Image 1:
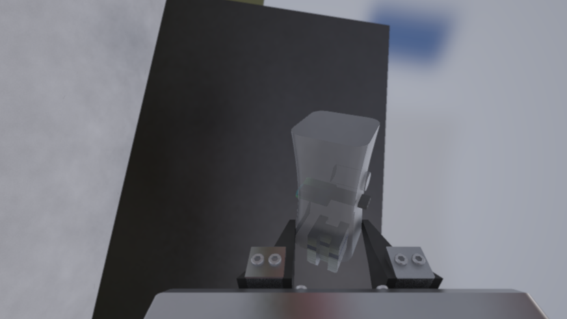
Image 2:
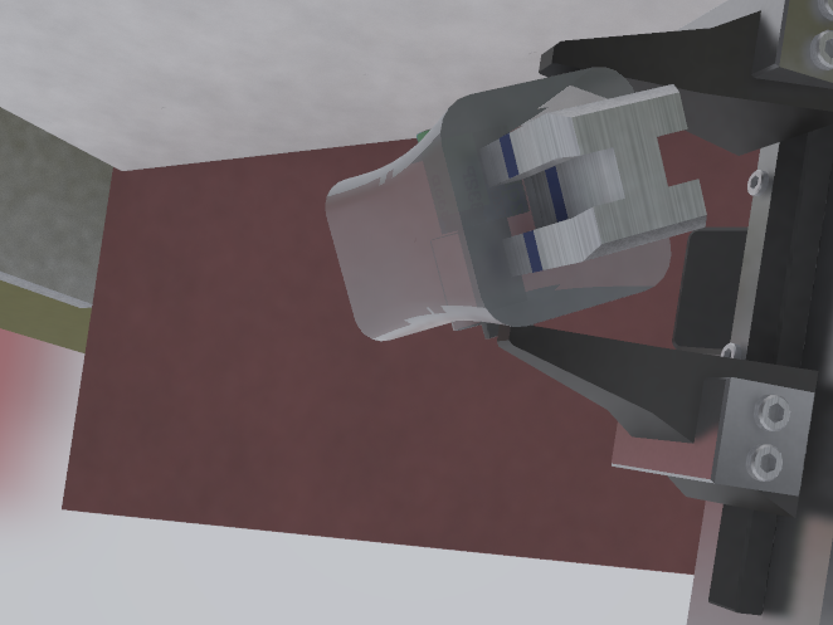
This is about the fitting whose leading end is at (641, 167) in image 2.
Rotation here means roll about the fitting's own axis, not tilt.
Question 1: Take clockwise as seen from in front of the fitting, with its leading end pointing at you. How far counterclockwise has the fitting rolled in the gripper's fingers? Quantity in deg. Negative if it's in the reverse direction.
25.2
